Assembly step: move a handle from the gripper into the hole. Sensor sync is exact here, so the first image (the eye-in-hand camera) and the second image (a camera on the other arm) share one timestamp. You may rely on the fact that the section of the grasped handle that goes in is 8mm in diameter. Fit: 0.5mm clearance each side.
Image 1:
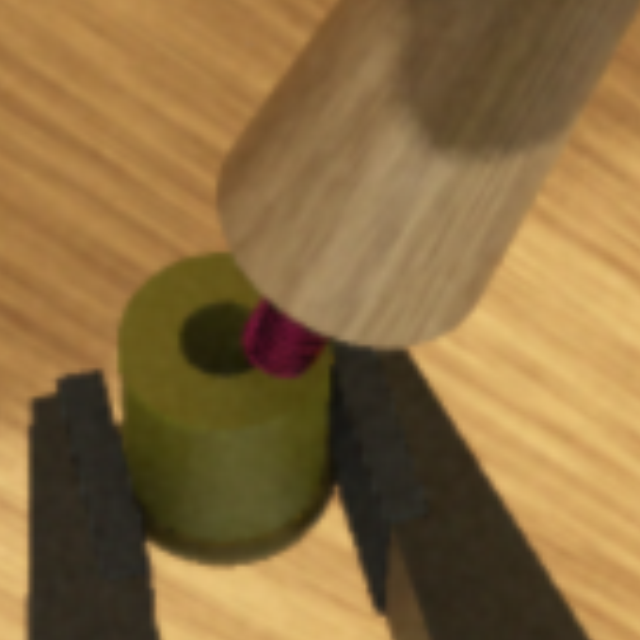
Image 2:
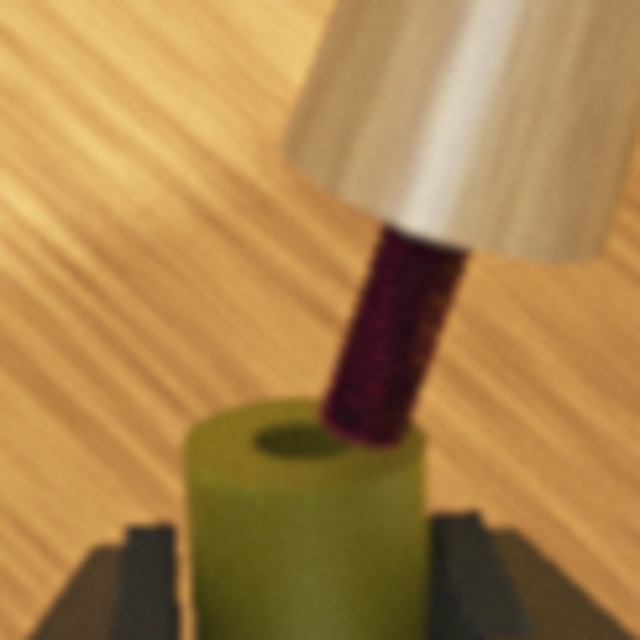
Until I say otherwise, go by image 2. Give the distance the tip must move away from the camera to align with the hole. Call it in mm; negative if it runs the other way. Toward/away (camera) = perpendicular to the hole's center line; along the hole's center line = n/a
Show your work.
Image 2: tip at (360, 428), hole at (304, 440)
Image 1: tip at (278, 346), hole at (224, 338)
Let g be the gap along the axis, d the offset away from image 2's camera, and s the offset to the right in image 2
s ≈ 4.7 mm
In image 2 it looks 0.9 mm out along the axis: 0.93 g + 0.38 d - 0.01 s = 0.9
In image 1 it looks -0.8 mm out along the axis: 0.55 g + 0.82 d + 0.14 s = -0.8
Solving: g = 2.4 mm, d = -3.4 mm
So: 3.4

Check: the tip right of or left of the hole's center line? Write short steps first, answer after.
Tip at (360, 428), hole at (304, 440)
Gap along the axis ≈ 2.3 mm
Pushed straight in, it lands at (360, 454)
Its miss has a component of 55.8 px right
Scale that way ≈ 11.77 px/mm
Offset = 55.8 / 11.77 = 4.7 mm
So: Right

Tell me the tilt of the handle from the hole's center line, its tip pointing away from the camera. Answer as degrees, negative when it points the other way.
2

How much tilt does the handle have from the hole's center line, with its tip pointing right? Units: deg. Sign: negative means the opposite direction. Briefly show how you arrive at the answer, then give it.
Tip at (360, 428)
30 mm back along its center line: (481, 81)
If it were straight, that would be at (356, 62)
The difference has a component of 124.0 px right
At about 13.2 px/mm, that's 124.0 / 13.2 = 9.4 mm
Its rear end leans asin(9.4 / 30) = 18° that way, so its tip points left
So: -18

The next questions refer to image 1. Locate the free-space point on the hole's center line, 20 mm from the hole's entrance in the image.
(225, 219)

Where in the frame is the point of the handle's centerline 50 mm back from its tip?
(480, 26)

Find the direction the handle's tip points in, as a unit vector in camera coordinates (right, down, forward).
[-0.35, 0.57, 0.75]

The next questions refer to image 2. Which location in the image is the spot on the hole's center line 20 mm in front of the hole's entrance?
(299, 211)

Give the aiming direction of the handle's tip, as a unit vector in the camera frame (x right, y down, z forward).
[-0.27, 0.87, 0.41]

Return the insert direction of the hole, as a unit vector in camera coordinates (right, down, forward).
[0.04, 0.93, 0.37]

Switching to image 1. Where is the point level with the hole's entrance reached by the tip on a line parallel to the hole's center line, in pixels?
(277, 359)
